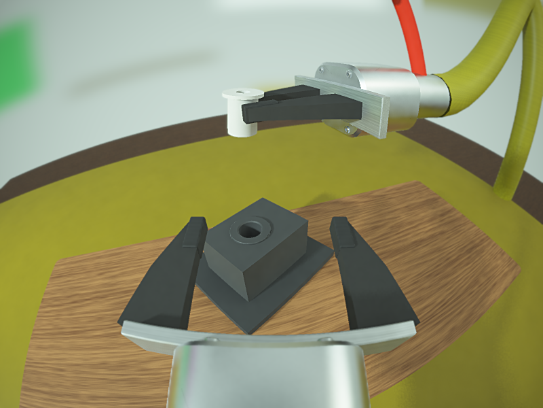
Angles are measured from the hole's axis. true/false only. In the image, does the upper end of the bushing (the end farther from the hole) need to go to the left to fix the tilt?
true

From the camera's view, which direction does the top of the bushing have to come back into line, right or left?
Left

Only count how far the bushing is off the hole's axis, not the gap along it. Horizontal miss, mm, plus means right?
2.2 mm
